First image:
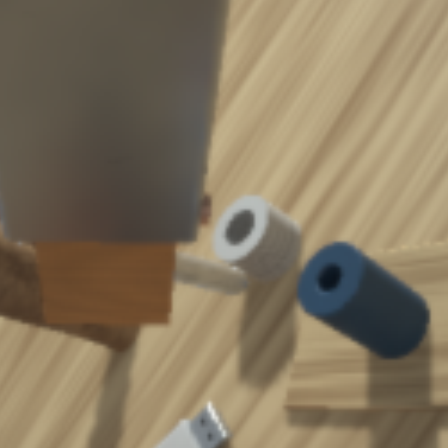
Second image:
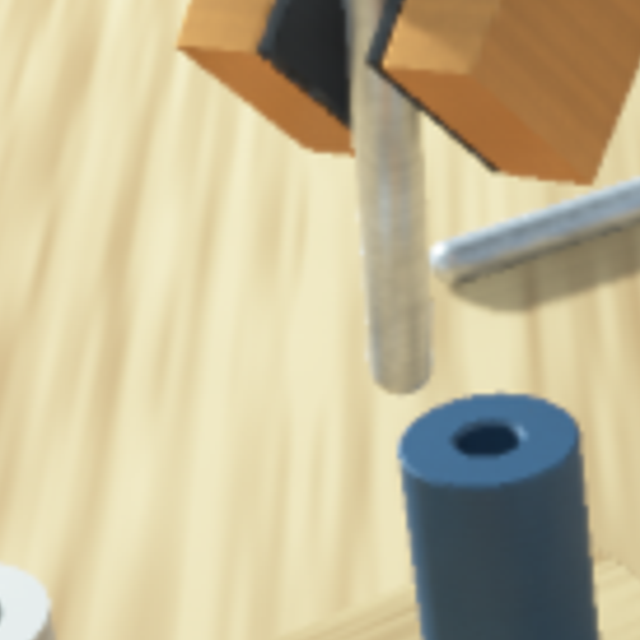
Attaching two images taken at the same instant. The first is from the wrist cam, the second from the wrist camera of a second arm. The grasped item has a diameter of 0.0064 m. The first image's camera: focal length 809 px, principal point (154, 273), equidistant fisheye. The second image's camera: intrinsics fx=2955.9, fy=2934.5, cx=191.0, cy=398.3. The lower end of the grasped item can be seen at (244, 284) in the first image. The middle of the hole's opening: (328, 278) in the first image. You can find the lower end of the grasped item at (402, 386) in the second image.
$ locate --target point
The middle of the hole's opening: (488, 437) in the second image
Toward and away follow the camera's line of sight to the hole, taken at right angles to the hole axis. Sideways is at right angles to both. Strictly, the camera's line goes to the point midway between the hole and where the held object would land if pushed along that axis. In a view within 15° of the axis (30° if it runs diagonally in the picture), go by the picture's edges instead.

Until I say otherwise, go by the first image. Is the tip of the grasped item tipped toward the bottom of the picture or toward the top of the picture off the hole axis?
up
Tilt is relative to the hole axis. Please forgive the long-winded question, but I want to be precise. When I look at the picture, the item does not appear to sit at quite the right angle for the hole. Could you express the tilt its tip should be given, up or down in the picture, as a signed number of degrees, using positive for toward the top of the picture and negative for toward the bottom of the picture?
-11°
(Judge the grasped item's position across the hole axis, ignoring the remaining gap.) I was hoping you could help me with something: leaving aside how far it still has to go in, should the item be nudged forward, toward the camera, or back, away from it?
forward
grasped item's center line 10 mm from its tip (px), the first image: (210, 275)
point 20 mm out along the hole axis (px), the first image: (271, 241)
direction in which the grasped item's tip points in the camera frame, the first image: [0.80, 0.20, 0.57]
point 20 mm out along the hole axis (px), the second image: (469, 269)
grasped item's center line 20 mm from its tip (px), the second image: (393, 228)
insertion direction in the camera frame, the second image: [0.14, 0.86, 0.50]
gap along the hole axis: 14 mm
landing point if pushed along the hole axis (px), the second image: (417, 504)
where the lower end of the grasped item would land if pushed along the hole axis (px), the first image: (283, 307)
